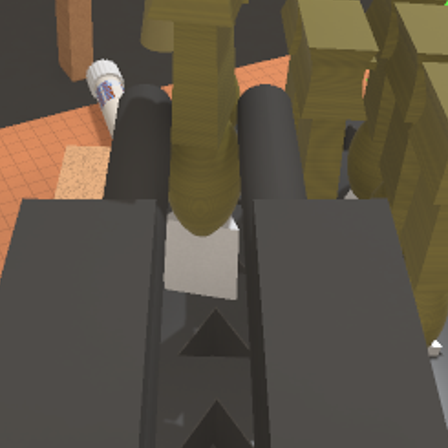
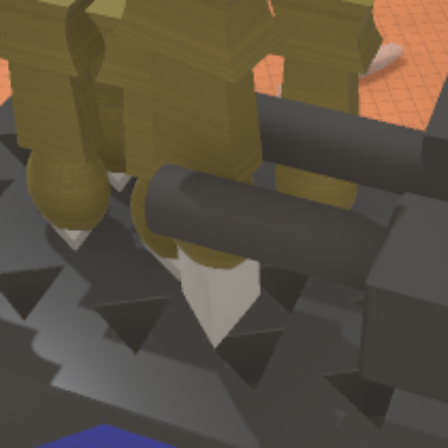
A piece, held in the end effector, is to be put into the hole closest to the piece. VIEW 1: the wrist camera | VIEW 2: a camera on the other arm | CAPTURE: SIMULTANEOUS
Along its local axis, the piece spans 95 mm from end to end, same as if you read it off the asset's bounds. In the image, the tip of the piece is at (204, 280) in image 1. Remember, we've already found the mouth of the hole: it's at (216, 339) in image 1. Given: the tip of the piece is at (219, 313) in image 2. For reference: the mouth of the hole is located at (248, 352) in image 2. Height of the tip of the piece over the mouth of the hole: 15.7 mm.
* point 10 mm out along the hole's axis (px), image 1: (218, 312)
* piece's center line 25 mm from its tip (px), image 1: (204, 202)
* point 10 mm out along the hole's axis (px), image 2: (247, 324)
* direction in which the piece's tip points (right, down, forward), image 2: [-0.02, 0.76, 0.65]
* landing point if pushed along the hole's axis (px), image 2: (221, 357)
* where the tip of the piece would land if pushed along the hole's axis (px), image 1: (202, 323)

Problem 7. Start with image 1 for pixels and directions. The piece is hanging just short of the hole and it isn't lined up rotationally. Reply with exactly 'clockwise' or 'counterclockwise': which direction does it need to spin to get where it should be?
counterclockwise

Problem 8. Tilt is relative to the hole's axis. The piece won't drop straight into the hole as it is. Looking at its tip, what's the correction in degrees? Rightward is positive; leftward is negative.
-2.2°

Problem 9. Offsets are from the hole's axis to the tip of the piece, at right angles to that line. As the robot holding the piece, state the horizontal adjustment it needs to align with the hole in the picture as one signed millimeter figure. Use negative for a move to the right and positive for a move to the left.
-3.8 mm

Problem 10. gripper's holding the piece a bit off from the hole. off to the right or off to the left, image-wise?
to the left

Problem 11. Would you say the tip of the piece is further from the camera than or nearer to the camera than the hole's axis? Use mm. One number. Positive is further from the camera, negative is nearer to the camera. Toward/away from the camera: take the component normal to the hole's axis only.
+5.2

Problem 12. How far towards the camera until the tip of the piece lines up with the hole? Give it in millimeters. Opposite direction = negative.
+5.2

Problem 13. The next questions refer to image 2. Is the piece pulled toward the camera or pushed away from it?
pulled

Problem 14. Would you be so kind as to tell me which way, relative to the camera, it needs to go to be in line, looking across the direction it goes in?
Away from the camera

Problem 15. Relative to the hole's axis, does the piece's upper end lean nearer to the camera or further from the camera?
nearer

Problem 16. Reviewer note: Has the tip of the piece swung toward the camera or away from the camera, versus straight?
The tip has swung 2.0° away from the camera.
